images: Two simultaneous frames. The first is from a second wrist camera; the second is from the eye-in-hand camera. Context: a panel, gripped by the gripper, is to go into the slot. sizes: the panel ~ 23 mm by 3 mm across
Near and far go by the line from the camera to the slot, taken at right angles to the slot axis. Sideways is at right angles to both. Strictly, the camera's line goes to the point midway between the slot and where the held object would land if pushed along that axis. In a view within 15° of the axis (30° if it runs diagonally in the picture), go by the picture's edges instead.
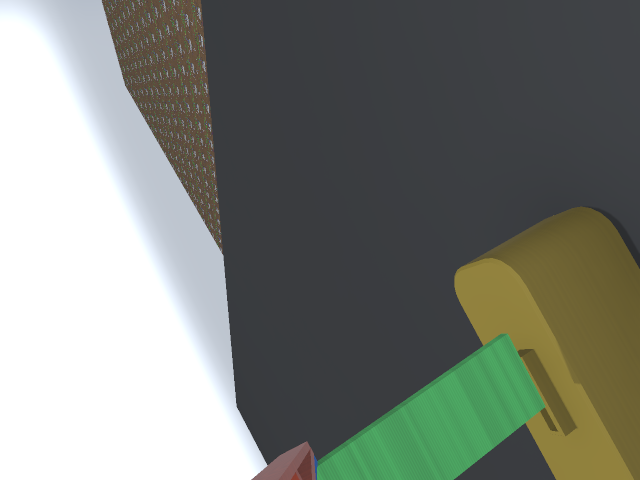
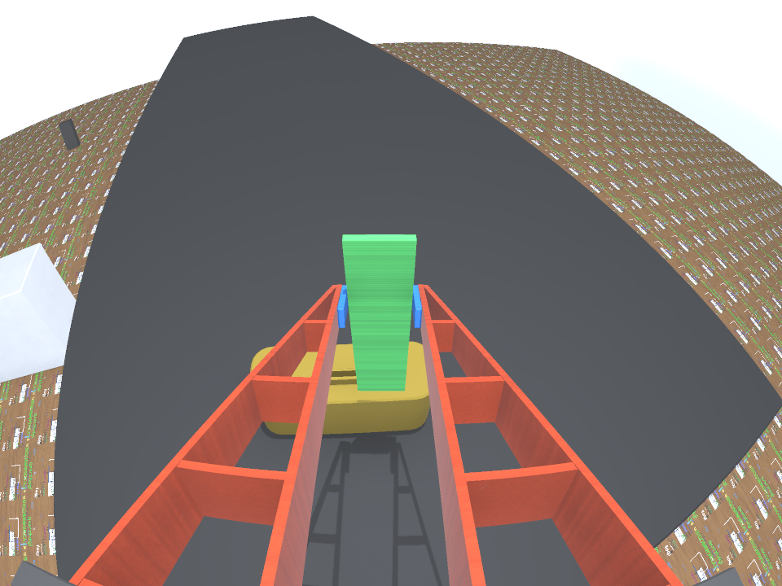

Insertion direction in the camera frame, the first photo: [0.84, -0.41, 0.35]
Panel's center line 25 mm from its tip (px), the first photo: (457, 418)
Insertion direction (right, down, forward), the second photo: [-0.02, 0.68, 0.73]
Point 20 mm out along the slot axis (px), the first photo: (487, 431)
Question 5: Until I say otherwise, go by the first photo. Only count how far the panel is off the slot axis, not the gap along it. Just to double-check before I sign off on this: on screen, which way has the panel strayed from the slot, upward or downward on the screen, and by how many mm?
Upward, 7.8 mm
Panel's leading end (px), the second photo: (381, 388)
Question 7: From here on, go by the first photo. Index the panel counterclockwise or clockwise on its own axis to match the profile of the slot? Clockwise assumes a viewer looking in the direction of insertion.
Counterclockwise
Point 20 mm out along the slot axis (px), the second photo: (351, 351)
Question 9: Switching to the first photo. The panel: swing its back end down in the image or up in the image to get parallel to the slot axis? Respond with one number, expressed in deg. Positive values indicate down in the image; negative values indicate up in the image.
-1
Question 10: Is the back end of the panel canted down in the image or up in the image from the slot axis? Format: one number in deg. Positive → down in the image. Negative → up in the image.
1
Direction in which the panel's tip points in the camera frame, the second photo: [0.00, 0.68, 0.73]
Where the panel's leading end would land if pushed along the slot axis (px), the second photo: (381, 396)
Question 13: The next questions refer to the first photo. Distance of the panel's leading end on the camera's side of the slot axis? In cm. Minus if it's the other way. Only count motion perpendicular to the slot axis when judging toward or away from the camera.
1.86
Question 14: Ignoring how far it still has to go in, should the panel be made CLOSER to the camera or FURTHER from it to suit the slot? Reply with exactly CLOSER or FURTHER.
FURTHER
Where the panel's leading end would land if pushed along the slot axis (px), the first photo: (543, 355)
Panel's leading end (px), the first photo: (523, 369)
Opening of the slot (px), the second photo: (352, 373)
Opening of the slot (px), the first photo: (535, 396)
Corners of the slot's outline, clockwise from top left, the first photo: (513, 362), (520, 362), (558, 431), (550, 430)
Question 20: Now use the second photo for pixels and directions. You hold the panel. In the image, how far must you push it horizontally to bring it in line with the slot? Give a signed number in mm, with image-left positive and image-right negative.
+14.3 mm
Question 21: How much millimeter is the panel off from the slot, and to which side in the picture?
14.3 mm to the right
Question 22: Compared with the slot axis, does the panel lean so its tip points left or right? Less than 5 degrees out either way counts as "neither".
neither
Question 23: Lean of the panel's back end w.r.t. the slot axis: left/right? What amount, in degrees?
1 degree left
